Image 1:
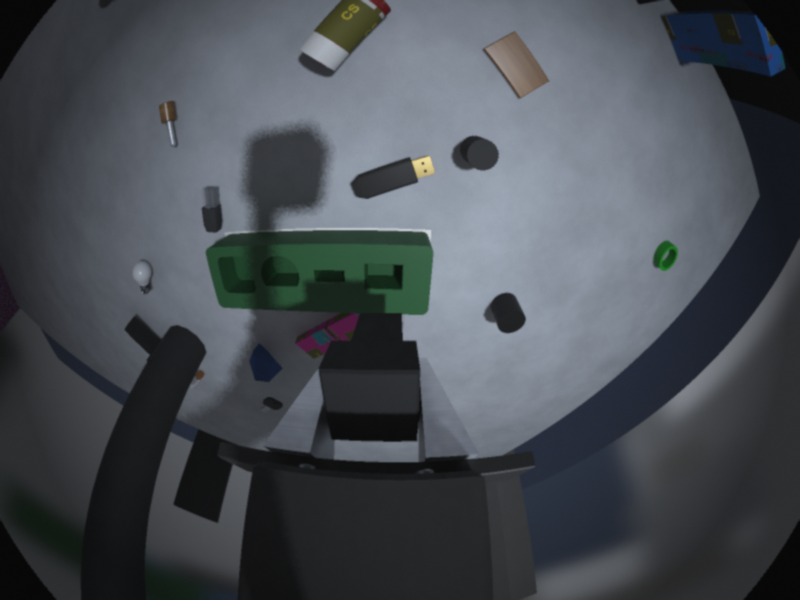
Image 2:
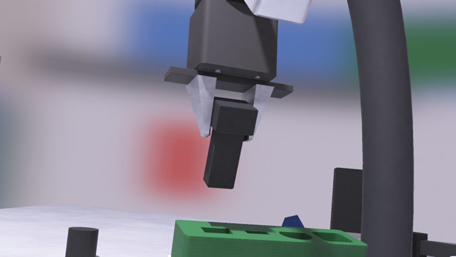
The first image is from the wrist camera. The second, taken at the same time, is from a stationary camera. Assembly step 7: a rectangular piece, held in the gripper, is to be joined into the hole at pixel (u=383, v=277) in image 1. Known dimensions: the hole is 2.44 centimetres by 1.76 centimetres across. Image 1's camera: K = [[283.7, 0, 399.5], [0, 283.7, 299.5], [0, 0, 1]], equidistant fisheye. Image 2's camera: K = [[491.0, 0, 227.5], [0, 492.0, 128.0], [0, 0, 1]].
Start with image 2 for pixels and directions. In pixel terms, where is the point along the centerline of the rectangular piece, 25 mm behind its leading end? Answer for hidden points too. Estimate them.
(223, 157)
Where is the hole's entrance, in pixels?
(217, 230)
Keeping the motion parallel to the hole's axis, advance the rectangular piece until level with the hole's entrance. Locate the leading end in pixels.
(212, 225)
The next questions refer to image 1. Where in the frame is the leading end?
(381, 325)
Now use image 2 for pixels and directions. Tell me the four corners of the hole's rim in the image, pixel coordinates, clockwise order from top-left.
(200, 226), (228, 228), (234, 233), (205, 232)
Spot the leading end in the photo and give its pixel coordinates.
(217, 185)
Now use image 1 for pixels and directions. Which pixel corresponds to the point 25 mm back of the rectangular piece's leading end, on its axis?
(378, 346)
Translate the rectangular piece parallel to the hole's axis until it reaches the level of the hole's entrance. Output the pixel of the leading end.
(384, 295)
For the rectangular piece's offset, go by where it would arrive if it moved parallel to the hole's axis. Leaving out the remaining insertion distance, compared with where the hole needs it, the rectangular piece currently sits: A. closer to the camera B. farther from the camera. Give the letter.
B
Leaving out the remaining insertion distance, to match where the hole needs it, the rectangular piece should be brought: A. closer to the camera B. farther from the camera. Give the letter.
A
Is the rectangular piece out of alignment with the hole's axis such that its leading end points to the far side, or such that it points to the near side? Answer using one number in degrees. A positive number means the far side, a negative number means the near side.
+11.7
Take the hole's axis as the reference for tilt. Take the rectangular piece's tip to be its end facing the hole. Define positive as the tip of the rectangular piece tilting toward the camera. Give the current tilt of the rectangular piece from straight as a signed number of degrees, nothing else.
-11.7
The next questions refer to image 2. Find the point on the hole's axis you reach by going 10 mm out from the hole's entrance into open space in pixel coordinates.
(218, 218)
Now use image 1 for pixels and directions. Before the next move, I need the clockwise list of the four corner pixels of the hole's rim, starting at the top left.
(364, 264), (402, 265), (401, 289), (364, 288)
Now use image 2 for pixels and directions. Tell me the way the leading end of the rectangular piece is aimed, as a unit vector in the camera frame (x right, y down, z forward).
[-0.19, 0.96, 0.23]
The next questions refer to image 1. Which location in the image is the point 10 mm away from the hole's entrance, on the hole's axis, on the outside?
(382, 284)
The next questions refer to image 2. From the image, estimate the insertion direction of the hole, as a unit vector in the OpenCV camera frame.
[-0.13, 0.99, 0.04]
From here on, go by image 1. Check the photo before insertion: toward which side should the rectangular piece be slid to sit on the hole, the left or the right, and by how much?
The left, 1.6 mm
